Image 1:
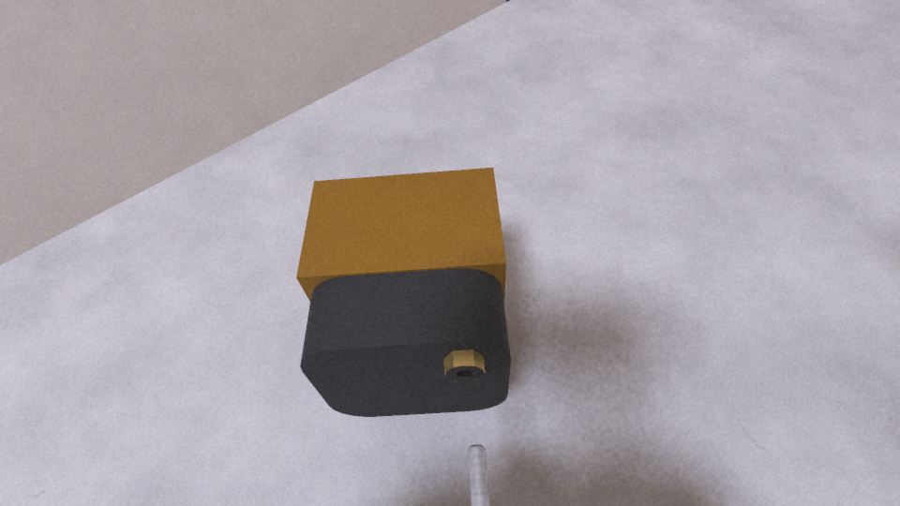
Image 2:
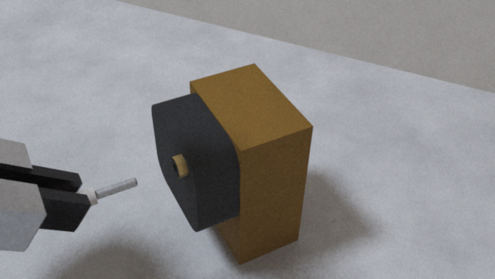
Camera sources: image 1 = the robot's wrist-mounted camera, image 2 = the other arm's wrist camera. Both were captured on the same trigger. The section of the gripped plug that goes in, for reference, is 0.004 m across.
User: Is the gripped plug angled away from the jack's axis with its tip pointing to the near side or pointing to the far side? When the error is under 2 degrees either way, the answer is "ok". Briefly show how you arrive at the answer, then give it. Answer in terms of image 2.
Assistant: If it were straight, the gripped plug would be seen about 82° from end-on
It's seen about 82° from end-on
Its back end leans 82 - 82 = 0°
=> ok
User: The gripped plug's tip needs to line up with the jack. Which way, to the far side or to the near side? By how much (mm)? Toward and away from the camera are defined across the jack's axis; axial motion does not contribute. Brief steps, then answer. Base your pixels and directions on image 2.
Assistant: Image 2: tip at (136, 181), jack at (175, 167)
Image 1: tip at (476, 446), jack at (464, 373)
Let g be the gap along the axis, d the offset away from image 2's camera, and s the offset downward in image 2
s ≈ 0.2 mm
In image 2 it looks 17.4 mm out along the axis: 0.98 g + 0.21 d = 17.4
In image 1 it looks 1.7 mm across the axis (right is positive): -0.68 d + 0.73 s = 1.7
Solving: g = 18.2 mm, d = -2.3 mm
=> Far side, 2.3 mm
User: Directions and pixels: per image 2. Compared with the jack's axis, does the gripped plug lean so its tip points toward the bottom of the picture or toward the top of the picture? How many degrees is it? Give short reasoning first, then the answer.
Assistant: Tip at (136, 181)
10 mm back along its center line: (113, 189)
If it were straight, that would be at (113, 189)
The difference has a component of 0.0 px toward the bottom of the picture
At about 2.37 px/mm, that's 0.0 / 2.37 = 0.0 mm
Its back end leans asin(0.0 / 10) = 0° that way
=> 0 degrees
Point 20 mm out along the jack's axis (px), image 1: (469, 456)
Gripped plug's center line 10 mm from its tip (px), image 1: (479, 494)
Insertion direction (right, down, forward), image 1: [-0.03, -0.80, 0.60]
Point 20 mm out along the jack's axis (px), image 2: (131, 182)
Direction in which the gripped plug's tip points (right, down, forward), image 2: [0.89, -0.30, 0.35]
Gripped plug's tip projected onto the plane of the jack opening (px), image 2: (176, 167)
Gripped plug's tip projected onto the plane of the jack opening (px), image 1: (471, 370)
